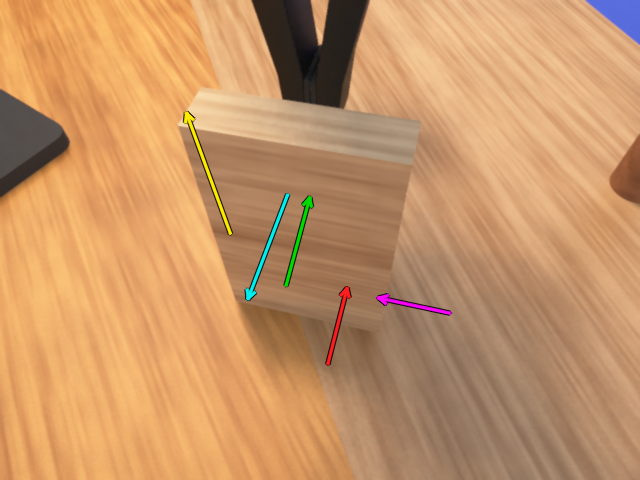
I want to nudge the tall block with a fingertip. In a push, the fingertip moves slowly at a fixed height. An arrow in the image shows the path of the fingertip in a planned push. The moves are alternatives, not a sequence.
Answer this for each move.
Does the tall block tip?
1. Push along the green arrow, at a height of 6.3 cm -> Yes.
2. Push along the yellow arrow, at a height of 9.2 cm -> Yes.
